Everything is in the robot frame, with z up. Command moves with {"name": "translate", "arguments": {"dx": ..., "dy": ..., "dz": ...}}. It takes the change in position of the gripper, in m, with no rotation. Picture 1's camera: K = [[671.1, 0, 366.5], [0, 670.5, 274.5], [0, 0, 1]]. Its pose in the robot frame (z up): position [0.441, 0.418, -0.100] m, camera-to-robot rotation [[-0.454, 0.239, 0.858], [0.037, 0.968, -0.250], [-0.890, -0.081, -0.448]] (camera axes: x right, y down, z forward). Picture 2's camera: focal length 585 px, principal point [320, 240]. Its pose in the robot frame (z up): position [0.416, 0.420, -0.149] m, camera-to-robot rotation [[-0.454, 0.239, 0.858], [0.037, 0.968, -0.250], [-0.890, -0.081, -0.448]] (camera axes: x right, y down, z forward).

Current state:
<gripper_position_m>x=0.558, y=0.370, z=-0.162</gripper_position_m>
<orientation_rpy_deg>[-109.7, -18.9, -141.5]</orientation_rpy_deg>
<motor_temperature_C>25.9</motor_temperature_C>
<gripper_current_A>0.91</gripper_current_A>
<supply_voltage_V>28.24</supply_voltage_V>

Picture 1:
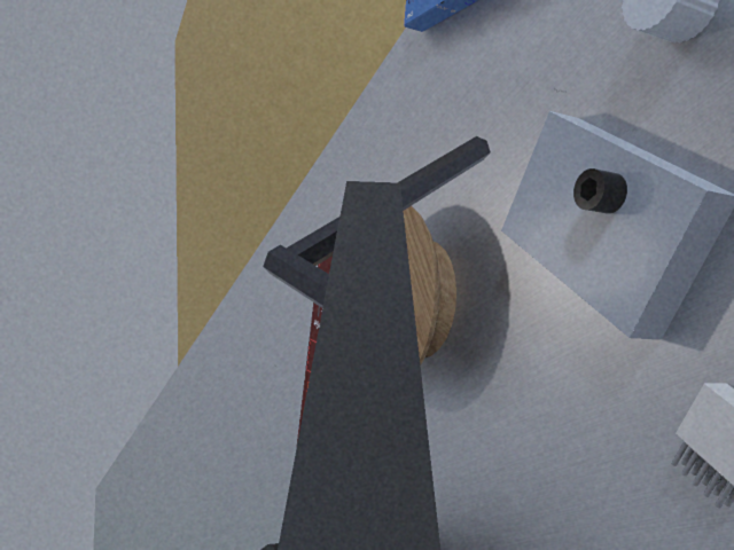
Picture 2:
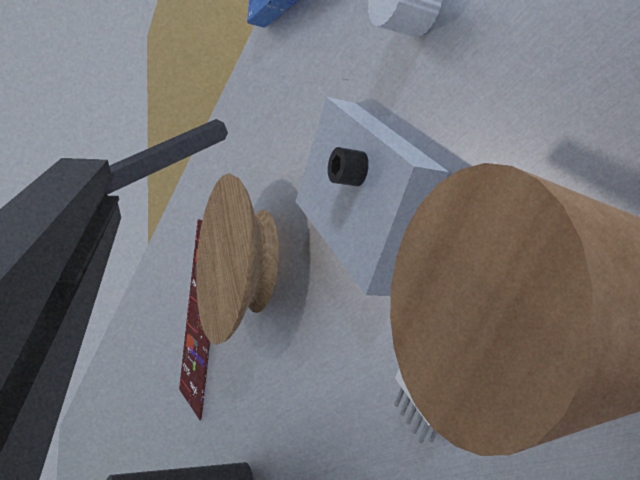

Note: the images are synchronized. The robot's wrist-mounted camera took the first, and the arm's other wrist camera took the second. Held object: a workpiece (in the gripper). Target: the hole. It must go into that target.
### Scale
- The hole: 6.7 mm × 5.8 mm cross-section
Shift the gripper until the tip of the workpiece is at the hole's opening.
{"name": "translate", "arguments": {"dx": 0.003, "dy": 0.004, "dz": -0.038}}
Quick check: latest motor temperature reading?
25.9 C
